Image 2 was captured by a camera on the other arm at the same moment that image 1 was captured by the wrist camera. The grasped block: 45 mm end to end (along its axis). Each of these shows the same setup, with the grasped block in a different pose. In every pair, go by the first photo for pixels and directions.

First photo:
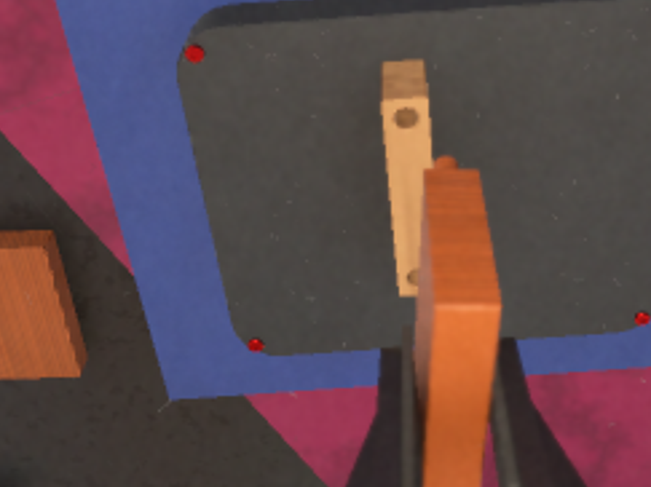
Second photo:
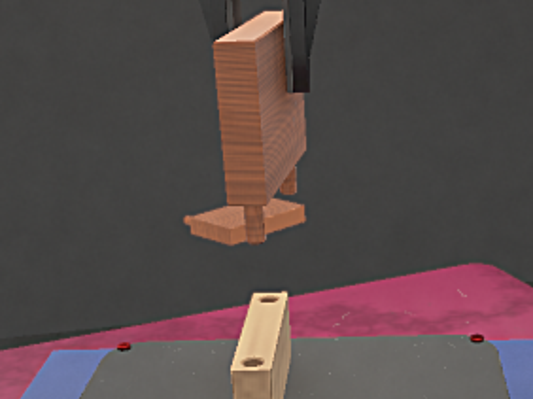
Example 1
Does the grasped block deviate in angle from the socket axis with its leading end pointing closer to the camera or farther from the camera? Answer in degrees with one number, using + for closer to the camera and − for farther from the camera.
0

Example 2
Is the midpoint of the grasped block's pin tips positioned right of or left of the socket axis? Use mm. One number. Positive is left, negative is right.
-5

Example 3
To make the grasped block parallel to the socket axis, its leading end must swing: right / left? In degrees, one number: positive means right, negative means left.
0

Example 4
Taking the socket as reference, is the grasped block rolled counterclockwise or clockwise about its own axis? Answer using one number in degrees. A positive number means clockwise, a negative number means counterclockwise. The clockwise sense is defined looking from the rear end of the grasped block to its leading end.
6

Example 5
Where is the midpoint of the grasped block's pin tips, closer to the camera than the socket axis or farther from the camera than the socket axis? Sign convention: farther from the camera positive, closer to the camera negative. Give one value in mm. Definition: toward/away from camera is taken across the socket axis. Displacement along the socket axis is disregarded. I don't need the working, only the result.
-6
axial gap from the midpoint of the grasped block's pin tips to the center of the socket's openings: 28 mm

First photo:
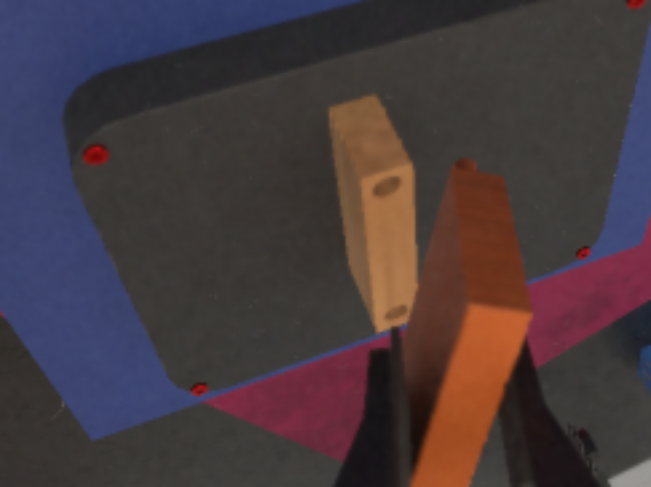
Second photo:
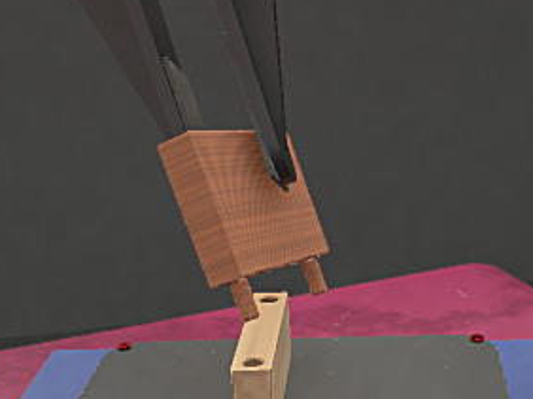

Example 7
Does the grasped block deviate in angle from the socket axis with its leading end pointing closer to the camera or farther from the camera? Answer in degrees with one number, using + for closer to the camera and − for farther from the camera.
-22

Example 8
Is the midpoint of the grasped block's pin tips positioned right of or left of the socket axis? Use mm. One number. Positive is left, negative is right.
-7

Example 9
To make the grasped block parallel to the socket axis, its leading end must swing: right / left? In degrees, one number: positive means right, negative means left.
-14

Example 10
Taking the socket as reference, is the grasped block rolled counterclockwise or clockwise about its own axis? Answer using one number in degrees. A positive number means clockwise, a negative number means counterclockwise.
17

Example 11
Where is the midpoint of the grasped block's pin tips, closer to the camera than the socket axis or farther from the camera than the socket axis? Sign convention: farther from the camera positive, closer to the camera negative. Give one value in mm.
0
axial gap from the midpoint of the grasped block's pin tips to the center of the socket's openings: 5 mm

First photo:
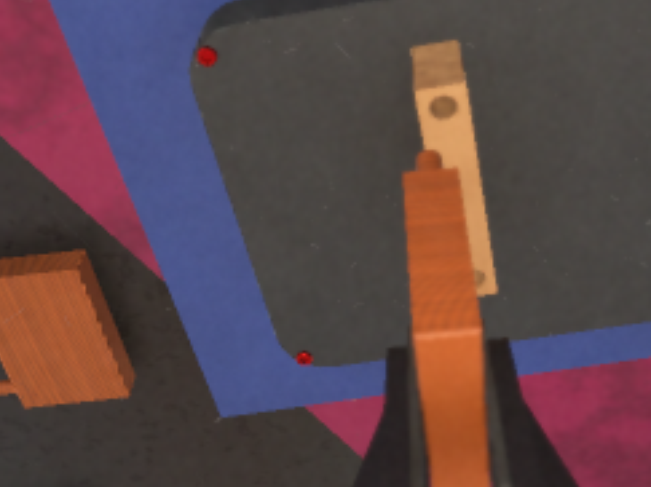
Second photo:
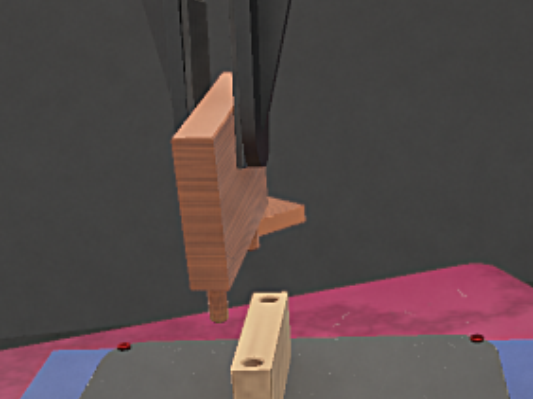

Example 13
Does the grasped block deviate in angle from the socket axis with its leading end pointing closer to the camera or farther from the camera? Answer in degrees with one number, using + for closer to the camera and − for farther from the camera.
5

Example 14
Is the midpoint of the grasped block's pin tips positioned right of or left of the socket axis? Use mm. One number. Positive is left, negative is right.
5

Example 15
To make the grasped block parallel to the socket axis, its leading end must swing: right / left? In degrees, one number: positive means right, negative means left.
0

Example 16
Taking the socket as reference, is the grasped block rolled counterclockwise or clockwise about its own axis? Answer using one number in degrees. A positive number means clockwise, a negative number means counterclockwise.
4

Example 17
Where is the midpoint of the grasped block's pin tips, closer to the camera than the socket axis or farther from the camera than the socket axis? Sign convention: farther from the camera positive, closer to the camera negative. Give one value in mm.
1
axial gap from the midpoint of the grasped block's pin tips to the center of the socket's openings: 13 mm

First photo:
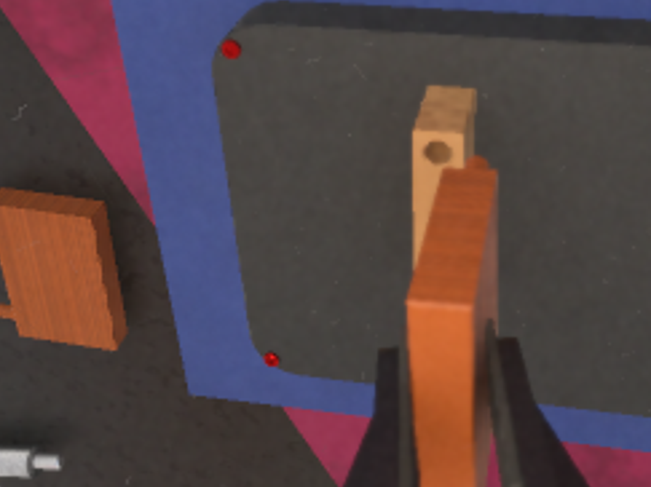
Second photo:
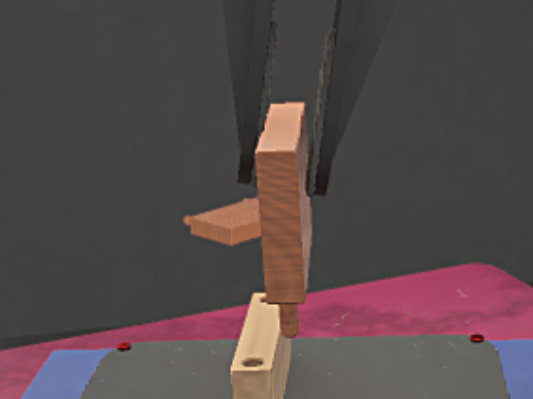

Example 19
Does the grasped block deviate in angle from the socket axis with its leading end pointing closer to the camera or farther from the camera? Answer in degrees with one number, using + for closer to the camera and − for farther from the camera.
0

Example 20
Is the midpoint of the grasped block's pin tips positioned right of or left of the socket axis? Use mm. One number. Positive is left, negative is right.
-8

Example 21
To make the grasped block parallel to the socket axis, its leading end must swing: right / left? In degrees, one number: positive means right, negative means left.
0

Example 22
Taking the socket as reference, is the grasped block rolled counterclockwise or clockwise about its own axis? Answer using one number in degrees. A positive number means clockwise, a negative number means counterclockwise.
-2

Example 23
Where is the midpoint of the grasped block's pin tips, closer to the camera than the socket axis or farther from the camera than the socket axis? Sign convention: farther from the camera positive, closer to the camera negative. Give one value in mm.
-3
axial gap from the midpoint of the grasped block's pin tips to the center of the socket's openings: 6 mm

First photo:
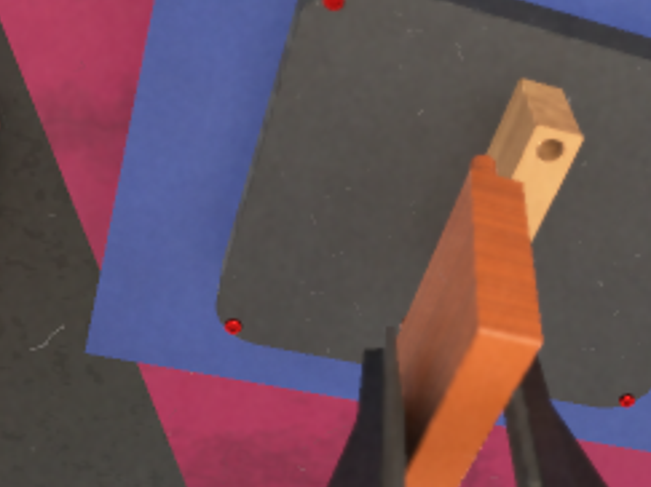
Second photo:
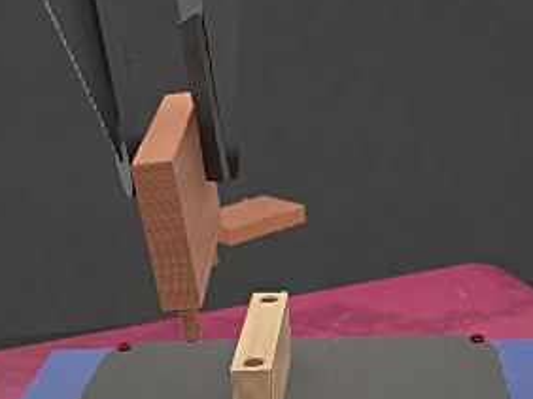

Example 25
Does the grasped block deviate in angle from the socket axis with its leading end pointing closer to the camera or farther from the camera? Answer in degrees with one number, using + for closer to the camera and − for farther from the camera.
3

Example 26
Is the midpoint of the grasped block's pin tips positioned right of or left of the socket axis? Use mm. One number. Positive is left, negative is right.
13

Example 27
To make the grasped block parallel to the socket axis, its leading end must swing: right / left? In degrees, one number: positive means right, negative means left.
-6

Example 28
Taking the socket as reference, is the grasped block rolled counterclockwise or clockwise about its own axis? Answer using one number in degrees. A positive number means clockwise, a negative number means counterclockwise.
-2

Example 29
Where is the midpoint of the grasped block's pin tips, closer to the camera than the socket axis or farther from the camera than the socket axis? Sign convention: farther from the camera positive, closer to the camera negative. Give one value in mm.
-7
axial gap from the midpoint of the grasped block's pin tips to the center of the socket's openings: 8 mm
